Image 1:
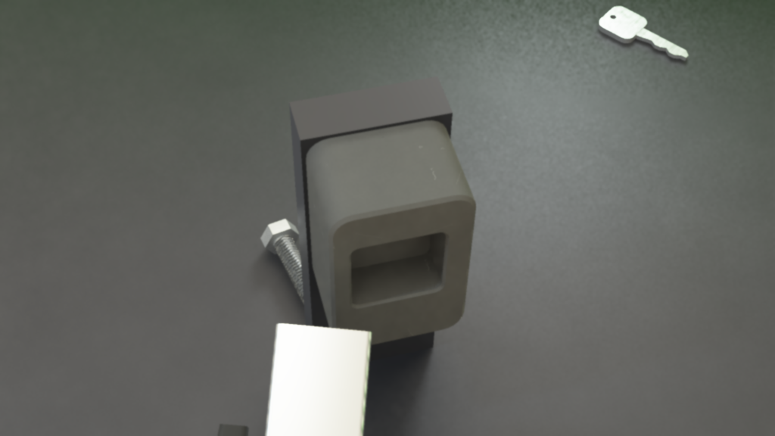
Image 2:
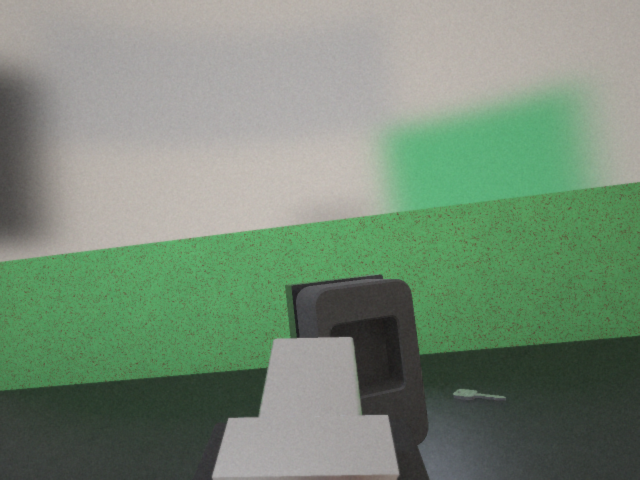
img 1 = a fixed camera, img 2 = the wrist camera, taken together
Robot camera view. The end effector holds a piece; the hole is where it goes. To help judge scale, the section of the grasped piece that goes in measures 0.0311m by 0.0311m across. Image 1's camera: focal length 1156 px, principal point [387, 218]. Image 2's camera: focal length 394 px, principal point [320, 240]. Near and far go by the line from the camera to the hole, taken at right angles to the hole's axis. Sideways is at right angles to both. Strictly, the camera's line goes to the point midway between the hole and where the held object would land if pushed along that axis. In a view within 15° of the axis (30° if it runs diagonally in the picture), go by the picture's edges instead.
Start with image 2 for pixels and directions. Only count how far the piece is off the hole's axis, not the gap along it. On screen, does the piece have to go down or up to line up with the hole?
Up
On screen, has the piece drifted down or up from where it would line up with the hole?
Down
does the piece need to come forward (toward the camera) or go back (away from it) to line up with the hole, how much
back, 28 mm
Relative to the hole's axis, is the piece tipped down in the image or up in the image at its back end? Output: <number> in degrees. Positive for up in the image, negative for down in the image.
-32
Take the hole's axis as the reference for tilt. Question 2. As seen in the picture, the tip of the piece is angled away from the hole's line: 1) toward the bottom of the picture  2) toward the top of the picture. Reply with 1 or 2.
2
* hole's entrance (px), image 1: [398, 271]
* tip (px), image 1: [323, 333]
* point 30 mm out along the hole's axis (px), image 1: [421, 340]
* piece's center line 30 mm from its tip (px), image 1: [315, 424]
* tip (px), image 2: [314, 370]
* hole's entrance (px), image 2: [368, 357]
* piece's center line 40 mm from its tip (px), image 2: [311, 460]
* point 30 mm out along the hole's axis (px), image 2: [398, 371]
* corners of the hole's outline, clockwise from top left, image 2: [330, 326], [396, 316], [405, 387], [339, 401]
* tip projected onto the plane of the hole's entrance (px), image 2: [302, 359]
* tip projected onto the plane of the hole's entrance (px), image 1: [309, 282]
